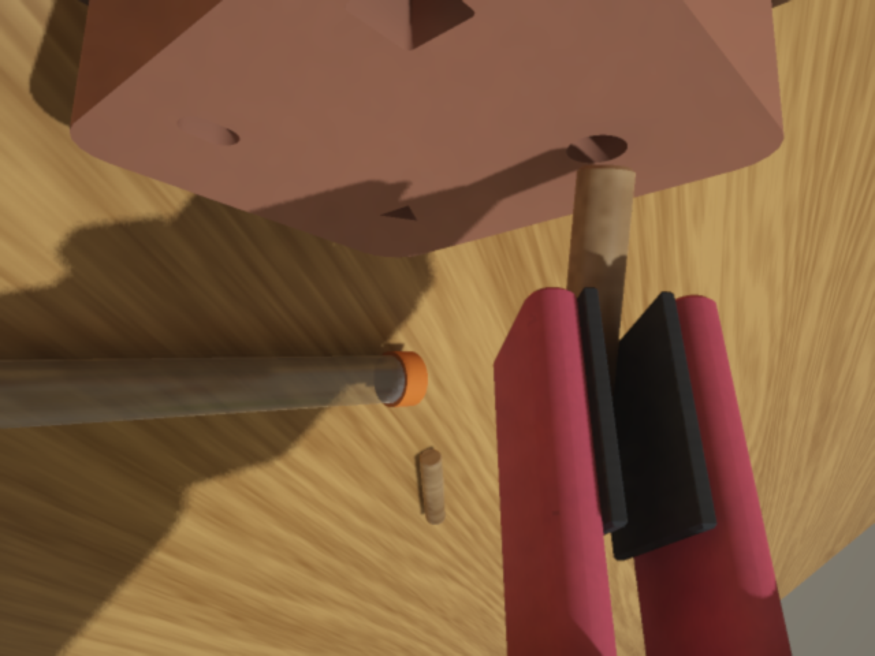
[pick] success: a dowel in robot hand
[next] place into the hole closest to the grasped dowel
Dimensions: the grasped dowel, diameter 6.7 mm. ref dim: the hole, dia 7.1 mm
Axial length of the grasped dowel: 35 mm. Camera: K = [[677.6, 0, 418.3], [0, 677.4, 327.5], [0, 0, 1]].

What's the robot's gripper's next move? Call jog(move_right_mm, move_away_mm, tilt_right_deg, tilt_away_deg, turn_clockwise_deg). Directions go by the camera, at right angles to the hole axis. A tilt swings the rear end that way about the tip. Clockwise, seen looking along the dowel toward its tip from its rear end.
jog(-1.0, 0.7, 7, -17, 0)

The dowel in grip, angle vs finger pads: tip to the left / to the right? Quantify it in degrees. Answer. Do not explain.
right, 1 deg
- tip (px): x=606, y=168
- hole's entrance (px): x=596, y=149
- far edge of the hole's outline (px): x=597, y=162
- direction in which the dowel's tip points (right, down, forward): [0.07, -0.99, -0.10]
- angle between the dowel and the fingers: 33 deg
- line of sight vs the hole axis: 63 deg
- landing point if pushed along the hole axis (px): x=605, y=146
